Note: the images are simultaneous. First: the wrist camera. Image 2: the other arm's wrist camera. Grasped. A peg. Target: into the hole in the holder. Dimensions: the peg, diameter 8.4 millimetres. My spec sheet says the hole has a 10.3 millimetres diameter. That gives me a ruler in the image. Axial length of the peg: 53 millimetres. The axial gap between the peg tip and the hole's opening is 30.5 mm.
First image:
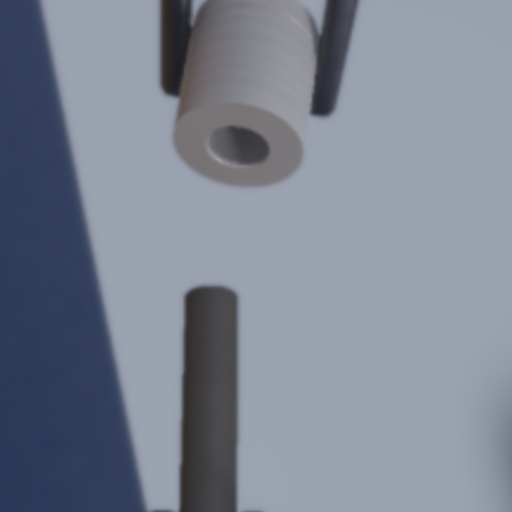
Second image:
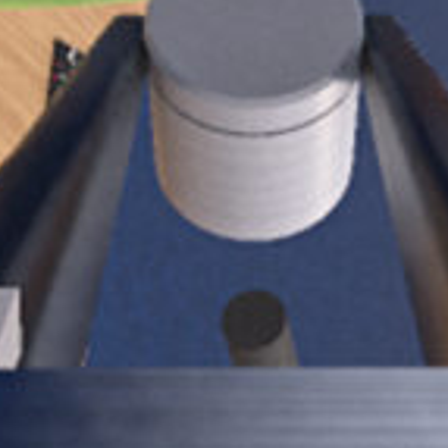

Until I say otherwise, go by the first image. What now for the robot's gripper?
Swing the peg's back end 7.5° to the left, pivoting on its tip. Shift the peg 4 mm further from the camera. Then slide it straight in.
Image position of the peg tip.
(211, 297)
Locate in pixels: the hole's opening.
(237, 147)
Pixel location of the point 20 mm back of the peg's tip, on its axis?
(209, 419)
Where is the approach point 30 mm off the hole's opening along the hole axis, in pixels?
(211, 307)
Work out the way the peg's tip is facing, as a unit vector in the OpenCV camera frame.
[0.01, -0.96, 0.29]
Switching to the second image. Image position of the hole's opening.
(253, 155)
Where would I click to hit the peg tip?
(253, 319)
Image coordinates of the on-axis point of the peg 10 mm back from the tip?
(263, 354)
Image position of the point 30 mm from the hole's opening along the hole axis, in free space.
(253, 290)
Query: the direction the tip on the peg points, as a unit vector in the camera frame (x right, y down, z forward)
[-0.13, -0.67, -0.74]
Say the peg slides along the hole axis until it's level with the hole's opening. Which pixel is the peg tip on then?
(253, 184)
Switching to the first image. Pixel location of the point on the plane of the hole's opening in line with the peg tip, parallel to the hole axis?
(238, 132)
